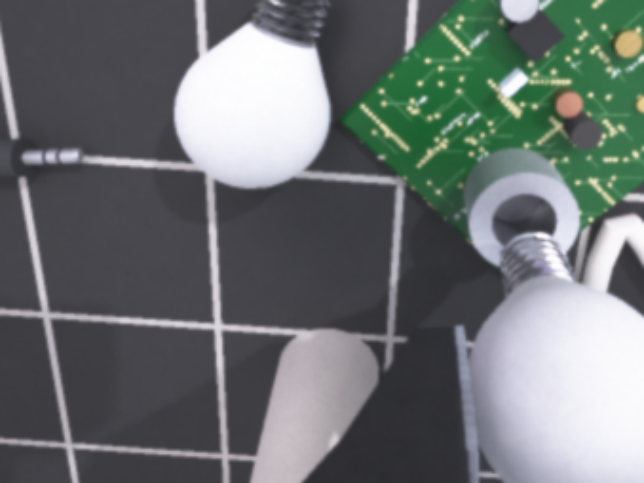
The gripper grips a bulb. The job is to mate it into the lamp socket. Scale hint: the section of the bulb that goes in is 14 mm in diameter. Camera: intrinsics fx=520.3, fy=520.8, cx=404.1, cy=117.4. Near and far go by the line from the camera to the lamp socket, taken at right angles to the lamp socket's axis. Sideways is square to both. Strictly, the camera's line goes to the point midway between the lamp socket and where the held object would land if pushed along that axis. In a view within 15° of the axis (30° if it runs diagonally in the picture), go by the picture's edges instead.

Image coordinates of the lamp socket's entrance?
(524, 223)
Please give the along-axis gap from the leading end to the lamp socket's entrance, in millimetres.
9 mm
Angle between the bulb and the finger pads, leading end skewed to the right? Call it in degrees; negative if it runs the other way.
1
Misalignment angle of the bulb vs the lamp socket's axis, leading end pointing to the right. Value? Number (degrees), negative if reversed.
3
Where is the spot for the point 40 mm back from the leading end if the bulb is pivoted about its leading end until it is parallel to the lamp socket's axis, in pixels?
(592, 422)
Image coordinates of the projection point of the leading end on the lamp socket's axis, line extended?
(532, 244)
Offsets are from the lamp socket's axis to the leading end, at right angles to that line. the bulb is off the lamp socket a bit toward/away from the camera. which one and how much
away, 3 mm
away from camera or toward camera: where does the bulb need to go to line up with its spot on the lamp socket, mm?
toward camera, 3 mm
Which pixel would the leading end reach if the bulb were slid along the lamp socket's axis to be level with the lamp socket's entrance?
(523, 236)
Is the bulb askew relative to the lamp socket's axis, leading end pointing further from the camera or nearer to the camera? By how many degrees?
Nearer, 4 degrees
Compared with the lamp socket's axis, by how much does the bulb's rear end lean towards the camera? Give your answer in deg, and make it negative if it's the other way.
-4
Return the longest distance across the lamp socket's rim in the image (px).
66 px
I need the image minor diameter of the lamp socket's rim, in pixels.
57 px
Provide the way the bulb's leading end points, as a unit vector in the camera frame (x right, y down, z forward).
[0.04, -0.38, 0.92]
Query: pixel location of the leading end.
(531, 258)
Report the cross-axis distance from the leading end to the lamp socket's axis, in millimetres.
3 mm
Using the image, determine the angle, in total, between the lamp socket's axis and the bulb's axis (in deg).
5 degrees
